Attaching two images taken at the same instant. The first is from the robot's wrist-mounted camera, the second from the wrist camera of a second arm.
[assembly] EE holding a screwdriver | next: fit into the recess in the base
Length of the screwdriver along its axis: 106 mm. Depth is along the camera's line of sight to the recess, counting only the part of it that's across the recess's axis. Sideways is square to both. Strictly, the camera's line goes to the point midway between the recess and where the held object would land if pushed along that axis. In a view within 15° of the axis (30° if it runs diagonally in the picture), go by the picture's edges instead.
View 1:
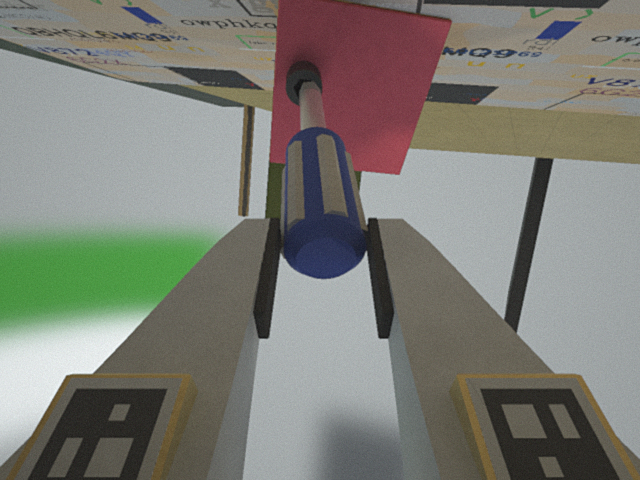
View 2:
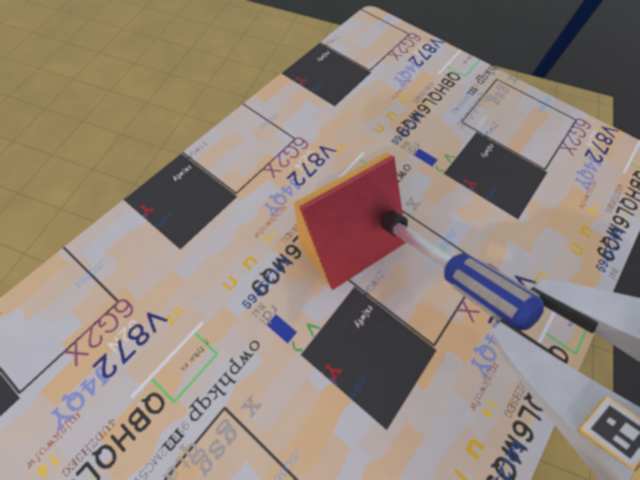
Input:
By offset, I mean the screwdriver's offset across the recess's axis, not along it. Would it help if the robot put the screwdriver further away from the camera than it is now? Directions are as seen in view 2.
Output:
Yes
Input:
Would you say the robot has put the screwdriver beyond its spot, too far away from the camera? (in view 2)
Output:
No
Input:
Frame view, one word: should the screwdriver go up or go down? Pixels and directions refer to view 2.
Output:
up
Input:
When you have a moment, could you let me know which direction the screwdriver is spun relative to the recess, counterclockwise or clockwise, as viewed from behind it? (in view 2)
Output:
Counterclockwise
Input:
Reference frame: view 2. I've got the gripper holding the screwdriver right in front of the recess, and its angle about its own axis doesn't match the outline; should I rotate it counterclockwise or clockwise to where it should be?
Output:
Rotate it 15° clockwise.
